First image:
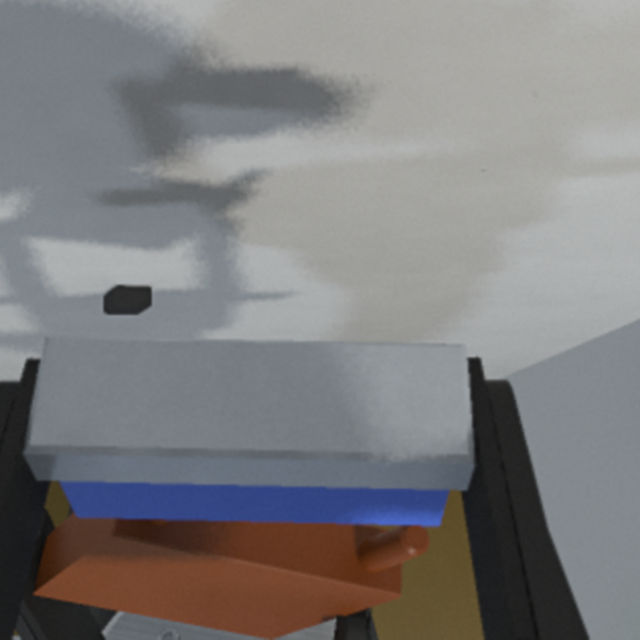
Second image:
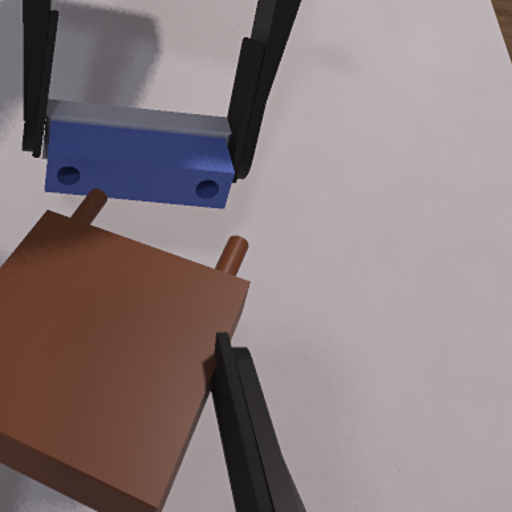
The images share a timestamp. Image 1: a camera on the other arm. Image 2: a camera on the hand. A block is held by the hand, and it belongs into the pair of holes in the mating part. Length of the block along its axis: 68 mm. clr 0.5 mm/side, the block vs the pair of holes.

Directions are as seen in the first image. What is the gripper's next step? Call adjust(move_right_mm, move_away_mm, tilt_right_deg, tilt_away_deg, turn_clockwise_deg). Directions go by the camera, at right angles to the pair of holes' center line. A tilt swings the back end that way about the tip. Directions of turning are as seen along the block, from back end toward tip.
adjust(-6.2, 0.5, 24, -8, 3)
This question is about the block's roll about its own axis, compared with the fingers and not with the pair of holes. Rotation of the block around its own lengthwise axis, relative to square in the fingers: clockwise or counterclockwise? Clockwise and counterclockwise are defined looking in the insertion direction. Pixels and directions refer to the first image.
clockwise
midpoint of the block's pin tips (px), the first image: (307, 512)
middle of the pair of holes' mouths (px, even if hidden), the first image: (260, 477)
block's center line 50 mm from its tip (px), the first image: (191, 573)
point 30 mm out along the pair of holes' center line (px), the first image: (267, 549)
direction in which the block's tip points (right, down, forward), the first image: [0.41, -0.49, -0.77]
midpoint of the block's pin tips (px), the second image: (166, 217)
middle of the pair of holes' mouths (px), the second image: (138, 182)
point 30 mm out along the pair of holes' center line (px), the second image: (145, 264)
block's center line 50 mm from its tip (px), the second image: (71, 377)
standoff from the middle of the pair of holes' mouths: 13 mm
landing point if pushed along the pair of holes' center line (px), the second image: (162, 185)
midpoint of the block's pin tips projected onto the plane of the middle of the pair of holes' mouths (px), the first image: (307, 478)
